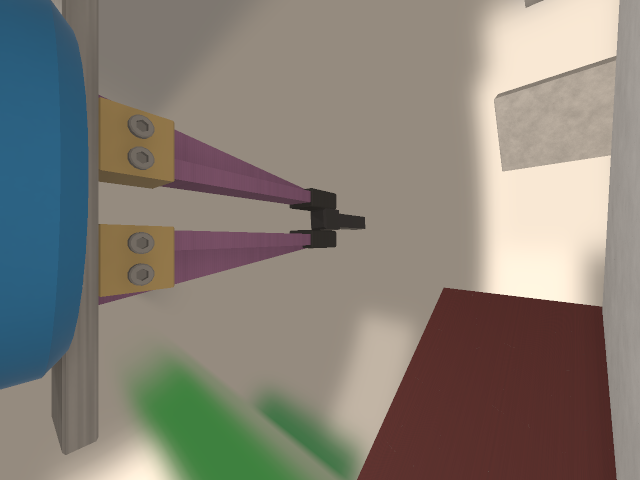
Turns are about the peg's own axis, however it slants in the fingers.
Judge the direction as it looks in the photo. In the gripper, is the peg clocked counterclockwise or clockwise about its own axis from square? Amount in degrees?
counterclockwise, 4°
